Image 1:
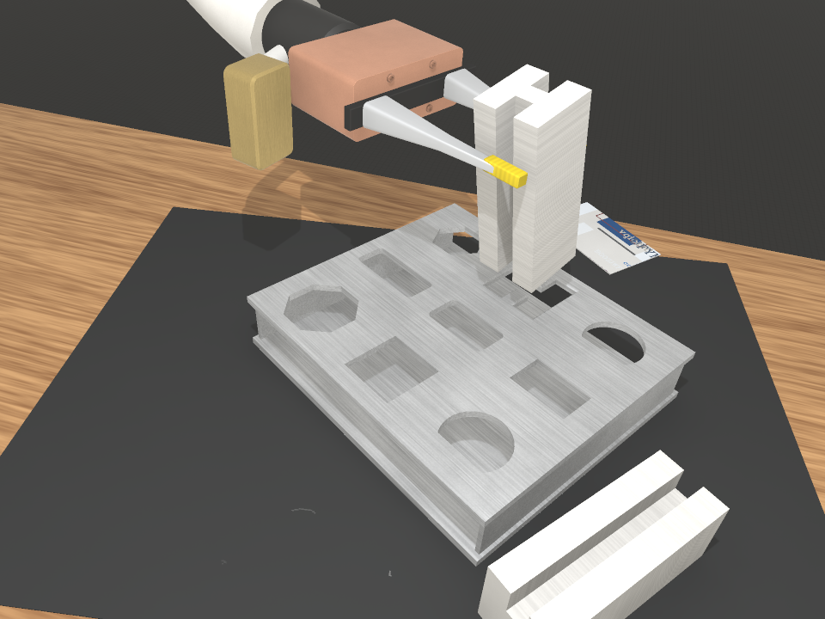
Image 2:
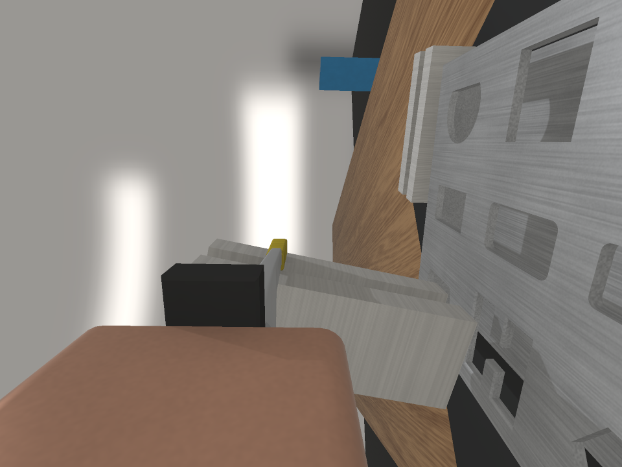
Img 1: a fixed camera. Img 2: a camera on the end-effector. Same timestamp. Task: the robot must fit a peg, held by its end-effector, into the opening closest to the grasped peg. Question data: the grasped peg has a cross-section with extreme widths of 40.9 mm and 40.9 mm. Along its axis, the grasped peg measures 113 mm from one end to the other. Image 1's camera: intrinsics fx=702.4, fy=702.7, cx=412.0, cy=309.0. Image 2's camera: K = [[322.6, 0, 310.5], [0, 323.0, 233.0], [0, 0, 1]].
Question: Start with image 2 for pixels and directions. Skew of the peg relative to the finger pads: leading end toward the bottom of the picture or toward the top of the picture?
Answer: down

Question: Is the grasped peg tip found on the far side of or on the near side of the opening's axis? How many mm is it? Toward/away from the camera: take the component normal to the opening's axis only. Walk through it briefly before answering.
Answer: Image 2: leading end at [440, 339], opening at [491, 353]
Image 1: leading end at [527, 258], opening at [529, 287]
Let g be the gap along the axis, d the offset away from image 2's camera, and s the offset downward in image 2
s ≈ -6.1 mm
In image 2 it looks 20.4 mm out along the axis: 0.87 g + 0.49 d + 0.01 s = 20.4
In image 1 it looks -4.8 mm across the axis (right is positive): 1.0 d - 0.01 s = -4.8
Solving: g = 26.3 mm, d = -4.9 mm
Answer: near side, 4.9 mm

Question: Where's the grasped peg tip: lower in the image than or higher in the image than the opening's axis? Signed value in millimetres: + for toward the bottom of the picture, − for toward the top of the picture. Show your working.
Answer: Leading end at [440, 339], opening at [491, 353]
Gap along the axis ≈ 26.1 mm
Pushed straight in, it lands at [495, 339]
Its miss has a component of 13.9 px toward the top of the picture
Scale that way ≈ 2.27 px/mm
Offset = 13.9 / 2.27 = 6.1 mm
Answer: -6.1

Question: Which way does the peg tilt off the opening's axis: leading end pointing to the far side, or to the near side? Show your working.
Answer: If it were straight, the peg would be seen about 68° from end-on
It's seen about 62° from end-on
Its rear end leans 68 - 62 = 6° to the near side, so its leading end points to the far side
Answer: far side
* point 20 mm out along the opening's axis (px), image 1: [534, 262]
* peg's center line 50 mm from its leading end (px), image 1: [529, 194]
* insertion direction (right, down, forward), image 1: [-0.05, 0.76, 0.65]
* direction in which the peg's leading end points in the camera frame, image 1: [0.10, 0.66, 0.74]
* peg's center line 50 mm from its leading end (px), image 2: [336, 320]
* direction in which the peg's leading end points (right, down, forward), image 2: [0.98, 0.20, 0.07]
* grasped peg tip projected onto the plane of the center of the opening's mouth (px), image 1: [520, 291]

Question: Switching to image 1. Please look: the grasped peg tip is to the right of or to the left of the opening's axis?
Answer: left
